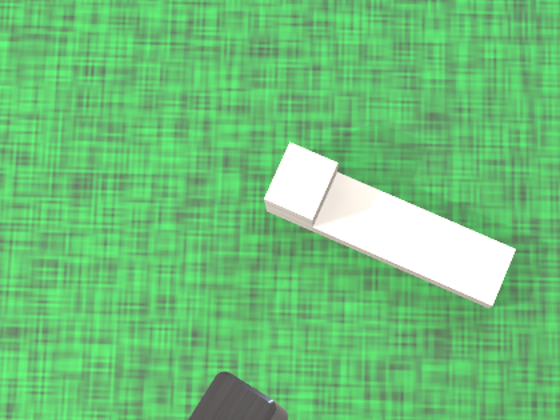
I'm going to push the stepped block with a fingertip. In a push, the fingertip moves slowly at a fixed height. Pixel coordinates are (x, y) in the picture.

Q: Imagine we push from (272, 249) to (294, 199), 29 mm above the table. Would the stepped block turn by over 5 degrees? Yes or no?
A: Yes

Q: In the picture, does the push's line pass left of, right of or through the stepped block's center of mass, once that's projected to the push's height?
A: Left of it
